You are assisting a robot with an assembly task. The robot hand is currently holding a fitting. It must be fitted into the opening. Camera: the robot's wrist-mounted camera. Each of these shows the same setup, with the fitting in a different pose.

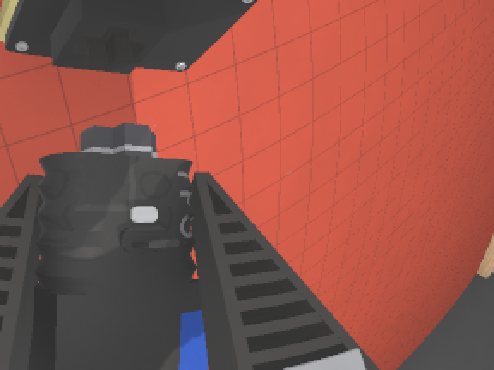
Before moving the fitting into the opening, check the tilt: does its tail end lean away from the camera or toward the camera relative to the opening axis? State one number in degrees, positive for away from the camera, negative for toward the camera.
6
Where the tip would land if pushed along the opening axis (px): x=108, y=57

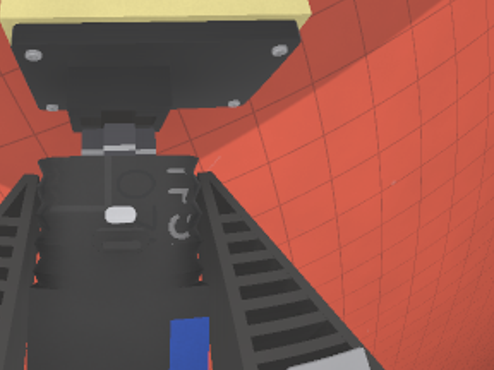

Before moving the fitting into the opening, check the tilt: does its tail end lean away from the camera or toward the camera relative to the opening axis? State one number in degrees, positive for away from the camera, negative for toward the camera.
0
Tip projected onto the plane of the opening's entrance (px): x=117, y=121

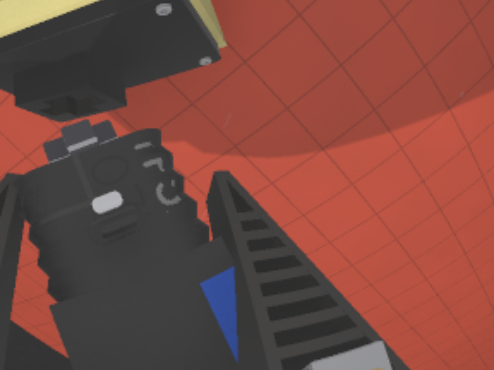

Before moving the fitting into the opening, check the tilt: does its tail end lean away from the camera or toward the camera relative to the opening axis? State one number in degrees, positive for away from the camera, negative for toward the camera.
-9
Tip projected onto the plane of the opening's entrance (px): x=73, y=93

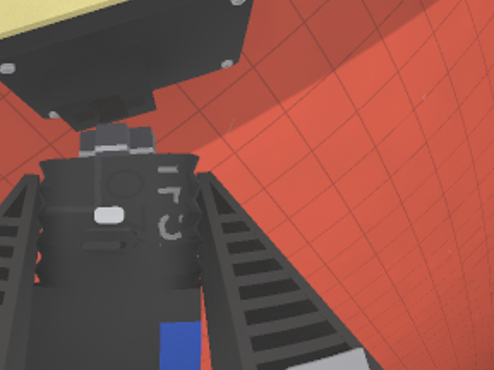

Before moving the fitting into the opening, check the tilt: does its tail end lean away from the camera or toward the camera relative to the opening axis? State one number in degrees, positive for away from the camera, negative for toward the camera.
1
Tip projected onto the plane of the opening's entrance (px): x=111, y=106

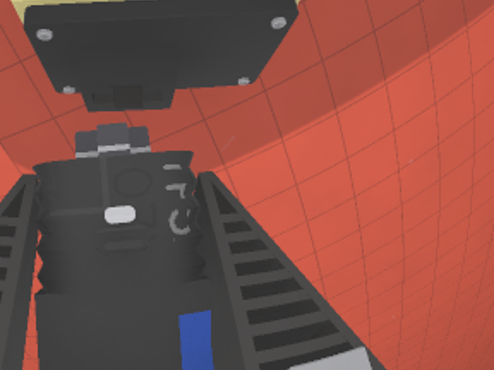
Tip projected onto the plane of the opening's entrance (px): x=110, y=94

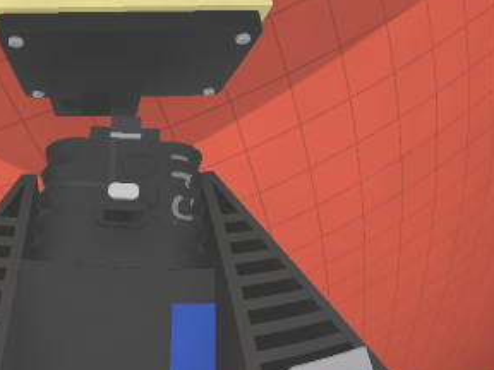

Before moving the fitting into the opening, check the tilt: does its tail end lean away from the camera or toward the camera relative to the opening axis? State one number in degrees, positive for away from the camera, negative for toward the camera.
-19
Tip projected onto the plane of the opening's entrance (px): x=124, y=101

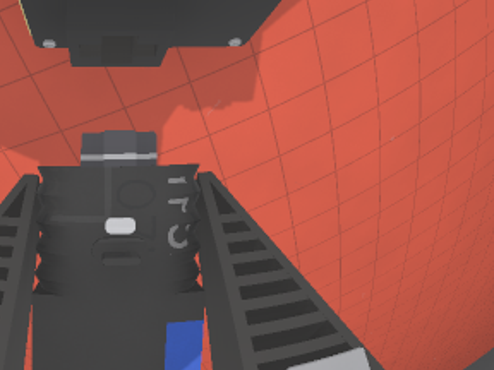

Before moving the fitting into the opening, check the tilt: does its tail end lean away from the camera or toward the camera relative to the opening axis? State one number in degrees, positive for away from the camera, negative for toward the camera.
5
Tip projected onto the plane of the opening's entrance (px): x=117, y=60
